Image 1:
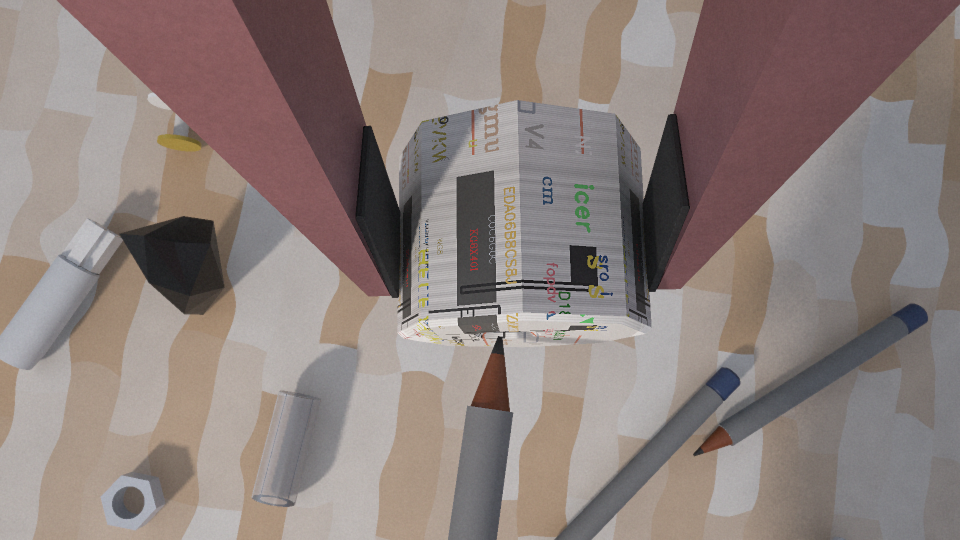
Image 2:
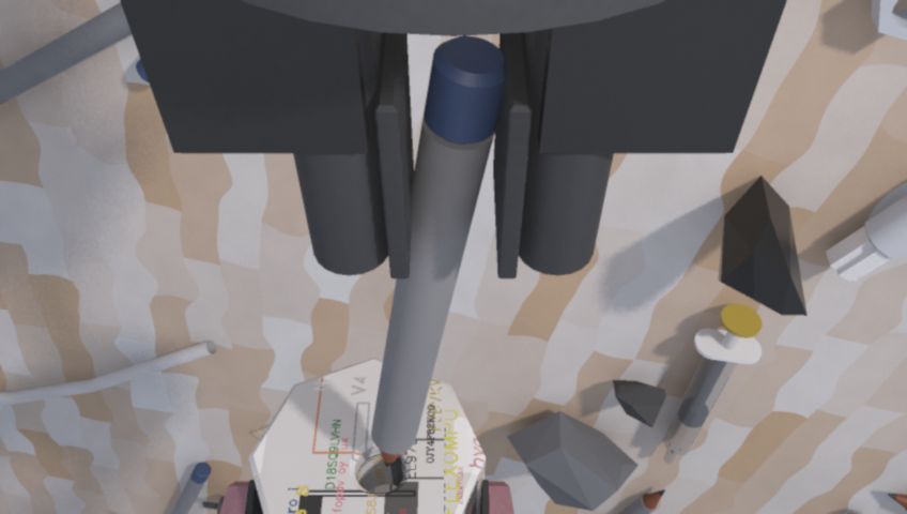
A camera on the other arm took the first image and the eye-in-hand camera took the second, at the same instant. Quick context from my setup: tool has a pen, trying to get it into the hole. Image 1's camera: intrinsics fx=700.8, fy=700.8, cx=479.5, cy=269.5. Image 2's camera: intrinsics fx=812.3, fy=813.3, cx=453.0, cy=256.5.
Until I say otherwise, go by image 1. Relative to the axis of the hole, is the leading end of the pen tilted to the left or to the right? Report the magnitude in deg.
Right, 9 degrees
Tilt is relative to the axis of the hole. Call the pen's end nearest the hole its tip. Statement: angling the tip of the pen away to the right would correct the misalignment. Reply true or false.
false
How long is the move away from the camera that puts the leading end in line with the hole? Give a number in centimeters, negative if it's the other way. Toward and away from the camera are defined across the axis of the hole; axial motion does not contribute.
-0.03
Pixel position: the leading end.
(500,336)
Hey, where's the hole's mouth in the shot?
(507,335)
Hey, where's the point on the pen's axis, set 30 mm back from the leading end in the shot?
(477,498)
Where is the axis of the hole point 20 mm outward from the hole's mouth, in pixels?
(510,443)
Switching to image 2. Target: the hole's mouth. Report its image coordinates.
(380,466)
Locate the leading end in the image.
(387,464)
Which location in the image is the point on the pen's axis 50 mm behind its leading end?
(416,325)
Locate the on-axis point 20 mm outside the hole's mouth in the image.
(372,418)
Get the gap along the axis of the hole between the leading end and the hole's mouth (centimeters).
0.02 cm
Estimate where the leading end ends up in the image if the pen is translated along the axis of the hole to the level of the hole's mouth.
(387,465)
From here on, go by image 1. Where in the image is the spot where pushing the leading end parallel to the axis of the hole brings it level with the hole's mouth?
(500,335)
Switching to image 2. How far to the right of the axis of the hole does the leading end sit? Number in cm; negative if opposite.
+0.15
